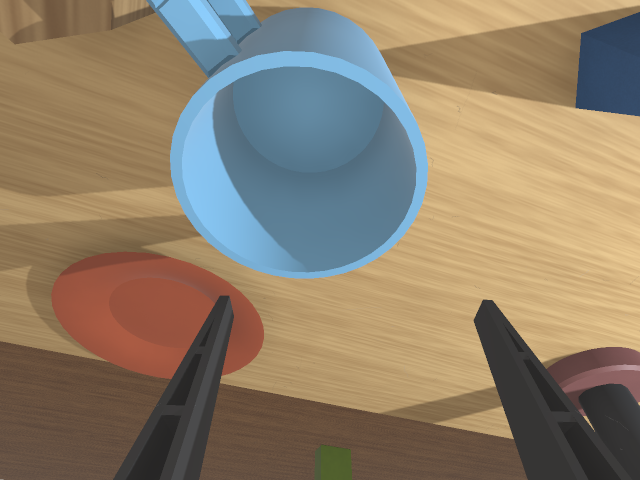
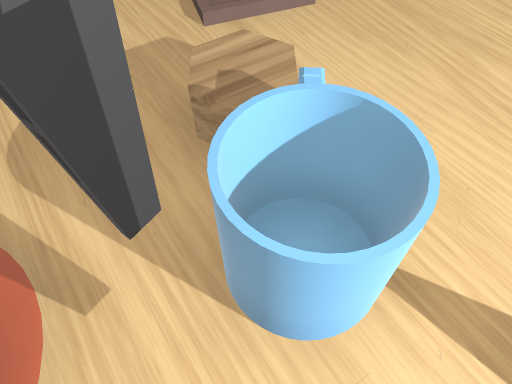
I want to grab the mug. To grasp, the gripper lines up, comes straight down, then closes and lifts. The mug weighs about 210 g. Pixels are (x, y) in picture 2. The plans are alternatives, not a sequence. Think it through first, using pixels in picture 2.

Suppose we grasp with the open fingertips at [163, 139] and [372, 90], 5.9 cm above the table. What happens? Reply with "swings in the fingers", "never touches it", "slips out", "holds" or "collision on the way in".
Way in: clear.
The fingers overlap it by 1.1 cm from their tips.
Width at the pads: 1.2 cm
Once gripped, the pads press on it head-on.
Weight: about 210 g
Center of mass: [308, 215], 4.8 cm horizontally from the middle of where it's gripped
The pads can hold that.
Answer: holds

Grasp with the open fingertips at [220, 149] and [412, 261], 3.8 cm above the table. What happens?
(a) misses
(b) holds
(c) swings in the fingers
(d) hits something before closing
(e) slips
Way in: clear.
The fingers overlap it by 4.4 cm from their tips.
Width at the pads: 7.9 cm
Once gripped, the pads press on it head-on.
Weight: about 210 g
Center of mass: [308, 215], 0.5 cm horizontally from the middle of where it's gripped
The pads can hold that.
Answer: b

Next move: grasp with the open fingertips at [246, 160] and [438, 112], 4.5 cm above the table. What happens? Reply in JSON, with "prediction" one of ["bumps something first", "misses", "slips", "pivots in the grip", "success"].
Way in: a finger hits the mug at [236, 110].
Answer: {"prediction": "bumps something first"}
